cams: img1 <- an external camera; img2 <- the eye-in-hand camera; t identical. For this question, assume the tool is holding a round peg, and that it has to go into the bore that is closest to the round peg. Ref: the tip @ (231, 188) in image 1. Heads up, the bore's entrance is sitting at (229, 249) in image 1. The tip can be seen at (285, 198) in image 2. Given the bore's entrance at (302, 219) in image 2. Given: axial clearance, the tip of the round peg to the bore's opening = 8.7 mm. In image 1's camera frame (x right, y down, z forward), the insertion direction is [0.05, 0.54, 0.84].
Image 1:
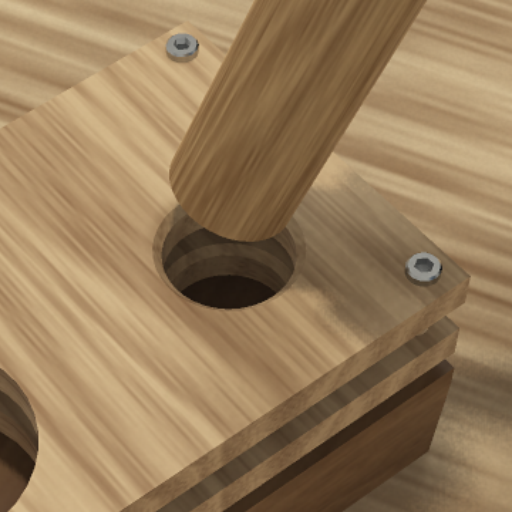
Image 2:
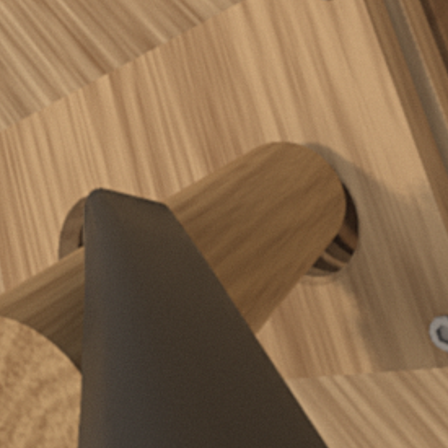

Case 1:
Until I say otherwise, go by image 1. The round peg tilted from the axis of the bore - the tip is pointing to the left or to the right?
left
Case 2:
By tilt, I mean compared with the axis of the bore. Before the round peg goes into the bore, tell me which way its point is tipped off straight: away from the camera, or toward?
Toward
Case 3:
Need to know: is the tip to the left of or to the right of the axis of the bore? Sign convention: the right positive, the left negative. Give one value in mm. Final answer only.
0.2
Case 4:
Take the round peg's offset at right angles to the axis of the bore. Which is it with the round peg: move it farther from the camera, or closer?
Move it closer to the camera, 5.8 mm.
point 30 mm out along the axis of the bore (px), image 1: (230, 127)
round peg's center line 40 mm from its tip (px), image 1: (329, 16)
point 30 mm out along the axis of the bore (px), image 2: (201, 241)
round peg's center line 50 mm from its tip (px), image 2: (184, 284)
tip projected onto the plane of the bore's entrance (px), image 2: (311, 193)
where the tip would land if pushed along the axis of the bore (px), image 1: (230, 222)
